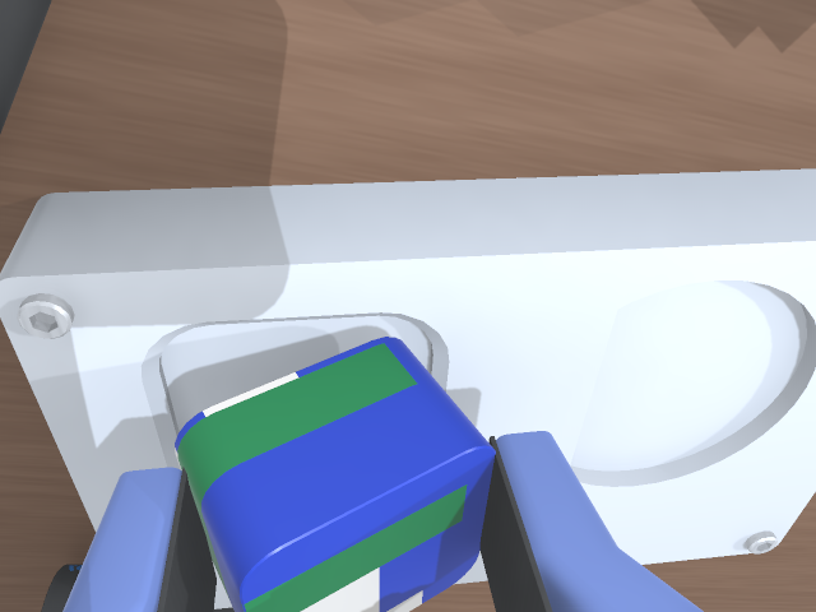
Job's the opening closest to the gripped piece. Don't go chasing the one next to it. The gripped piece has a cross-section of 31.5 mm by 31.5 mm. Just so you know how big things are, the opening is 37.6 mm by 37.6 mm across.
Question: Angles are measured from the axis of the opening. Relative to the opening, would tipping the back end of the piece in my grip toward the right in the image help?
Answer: No

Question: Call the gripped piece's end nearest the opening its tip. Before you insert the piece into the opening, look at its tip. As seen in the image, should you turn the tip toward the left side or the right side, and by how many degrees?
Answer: The right side, 24 degrees

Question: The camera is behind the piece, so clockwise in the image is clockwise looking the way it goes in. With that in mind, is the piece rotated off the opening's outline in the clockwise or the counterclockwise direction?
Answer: It's rotated off in the counterclockwise direction.

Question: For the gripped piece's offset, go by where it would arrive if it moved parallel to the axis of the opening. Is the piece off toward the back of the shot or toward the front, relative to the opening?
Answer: Toward the front
